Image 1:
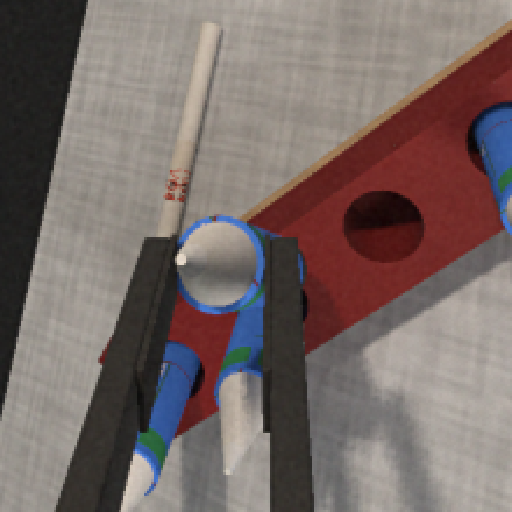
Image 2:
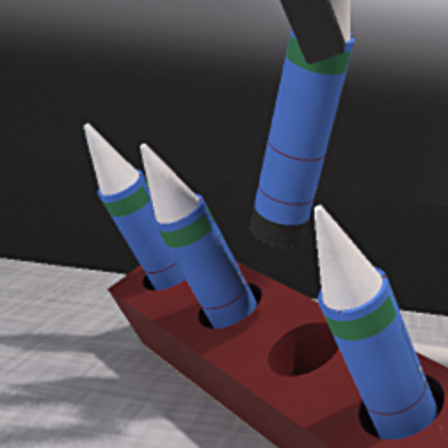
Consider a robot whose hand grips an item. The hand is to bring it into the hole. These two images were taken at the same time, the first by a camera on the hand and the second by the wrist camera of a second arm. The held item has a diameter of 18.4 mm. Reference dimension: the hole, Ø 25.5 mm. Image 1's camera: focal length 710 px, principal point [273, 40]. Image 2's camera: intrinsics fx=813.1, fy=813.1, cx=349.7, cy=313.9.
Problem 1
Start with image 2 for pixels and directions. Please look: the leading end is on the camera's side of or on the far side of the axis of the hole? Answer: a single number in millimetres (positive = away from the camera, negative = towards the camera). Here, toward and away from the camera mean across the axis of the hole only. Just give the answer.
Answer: 30
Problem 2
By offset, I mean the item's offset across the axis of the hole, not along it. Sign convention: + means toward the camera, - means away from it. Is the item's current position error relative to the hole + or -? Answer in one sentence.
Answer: The error is -.
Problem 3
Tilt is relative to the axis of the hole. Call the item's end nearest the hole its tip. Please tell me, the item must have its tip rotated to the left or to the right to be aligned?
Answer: To the right.
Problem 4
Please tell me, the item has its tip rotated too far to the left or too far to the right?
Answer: Too far to the left.
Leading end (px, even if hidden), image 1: [275, 270]
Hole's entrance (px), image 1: [383, 227]
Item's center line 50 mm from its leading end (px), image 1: [238, 265]
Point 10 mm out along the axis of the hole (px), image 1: [383, 243]
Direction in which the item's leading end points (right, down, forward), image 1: [0.17, 0.32, 0.93]
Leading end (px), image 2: [276, 234]
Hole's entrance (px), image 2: [304, 348]
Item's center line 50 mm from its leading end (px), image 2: [309, 94]
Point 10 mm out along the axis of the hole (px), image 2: [293, 325]
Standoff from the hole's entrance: 26 mm
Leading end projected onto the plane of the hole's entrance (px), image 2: [304, 293]
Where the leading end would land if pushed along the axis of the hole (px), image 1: [287, 224]
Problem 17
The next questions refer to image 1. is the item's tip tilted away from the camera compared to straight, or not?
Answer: yes
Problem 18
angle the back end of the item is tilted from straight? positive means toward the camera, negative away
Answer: +33°
